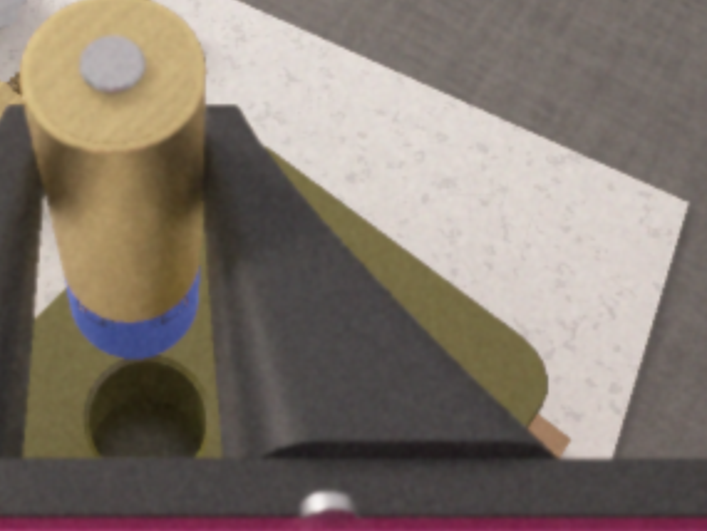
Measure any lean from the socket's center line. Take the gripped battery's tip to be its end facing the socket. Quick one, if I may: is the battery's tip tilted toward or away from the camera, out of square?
Away
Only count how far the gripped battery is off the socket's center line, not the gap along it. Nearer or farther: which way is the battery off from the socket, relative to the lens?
Farther
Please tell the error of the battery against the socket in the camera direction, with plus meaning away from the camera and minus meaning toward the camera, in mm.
+7 mm
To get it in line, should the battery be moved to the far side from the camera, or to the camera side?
To the camera side, 7 mm.
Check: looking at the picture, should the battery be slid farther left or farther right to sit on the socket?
Farther right
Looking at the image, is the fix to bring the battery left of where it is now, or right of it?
The fix is to bring it right.
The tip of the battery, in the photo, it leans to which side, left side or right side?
right
